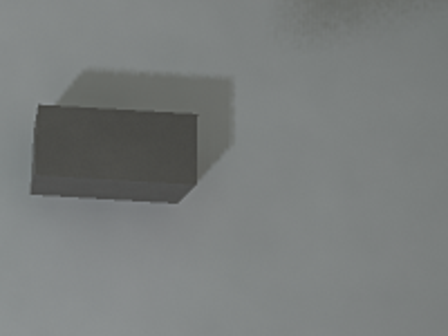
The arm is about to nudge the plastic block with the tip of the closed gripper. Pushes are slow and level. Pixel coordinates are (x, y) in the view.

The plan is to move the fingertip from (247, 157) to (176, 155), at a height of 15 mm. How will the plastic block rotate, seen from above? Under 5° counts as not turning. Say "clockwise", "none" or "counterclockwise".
none
